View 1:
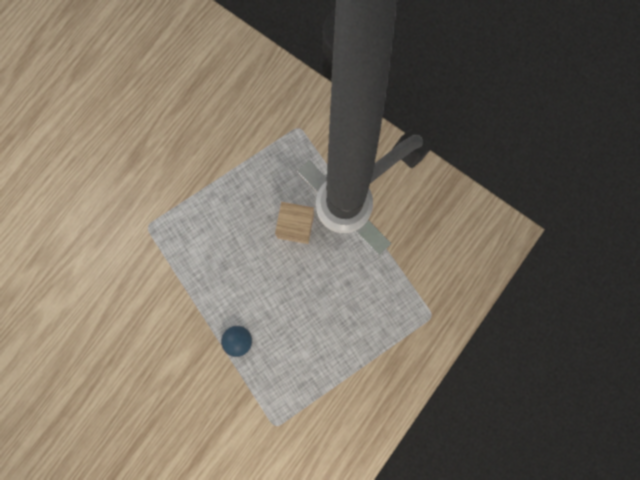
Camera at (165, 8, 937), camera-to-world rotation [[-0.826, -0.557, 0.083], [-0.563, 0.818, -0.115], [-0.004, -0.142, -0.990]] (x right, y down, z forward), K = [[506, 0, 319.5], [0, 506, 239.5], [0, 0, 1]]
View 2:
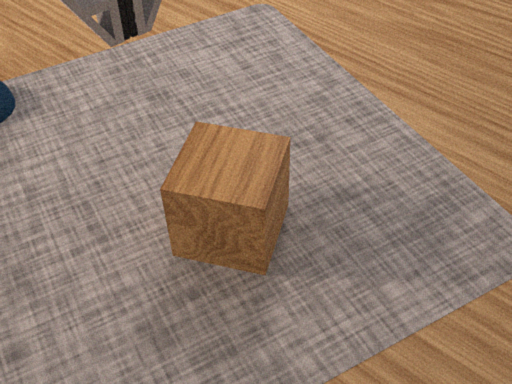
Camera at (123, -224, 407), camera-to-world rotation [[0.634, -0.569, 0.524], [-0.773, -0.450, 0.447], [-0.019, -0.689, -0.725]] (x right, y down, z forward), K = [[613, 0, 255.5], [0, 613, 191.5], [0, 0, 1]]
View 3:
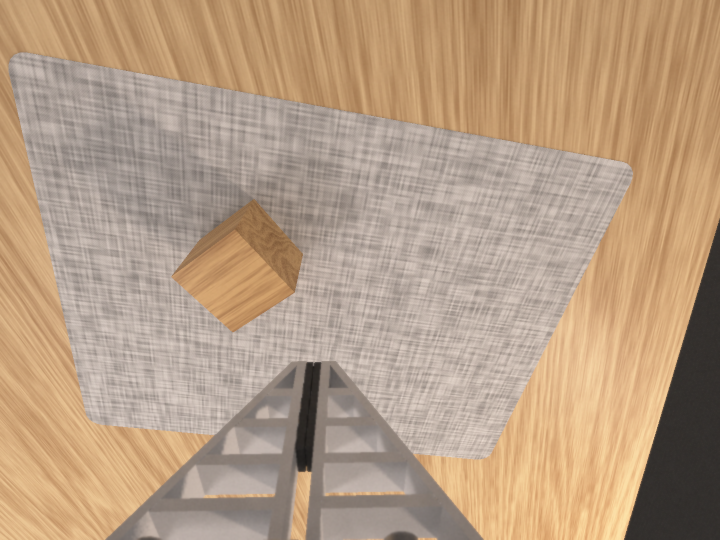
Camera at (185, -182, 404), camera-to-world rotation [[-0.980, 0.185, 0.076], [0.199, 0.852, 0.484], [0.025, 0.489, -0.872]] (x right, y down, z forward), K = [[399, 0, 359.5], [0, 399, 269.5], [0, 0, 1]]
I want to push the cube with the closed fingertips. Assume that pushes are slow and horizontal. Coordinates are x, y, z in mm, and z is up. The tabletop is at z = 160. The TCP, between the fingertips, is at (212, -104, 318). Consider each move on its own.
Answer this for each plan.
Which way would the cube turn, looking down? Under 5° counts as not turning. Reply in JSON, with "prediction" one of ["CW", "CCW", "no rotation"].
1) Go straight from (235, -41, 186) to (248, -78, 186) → {"prediction": "CCW"}
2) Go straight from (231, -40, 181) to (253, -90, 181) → {"prediction": "CCW"}
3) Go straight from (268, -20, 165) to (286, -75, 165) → {"prediction": "CW"}
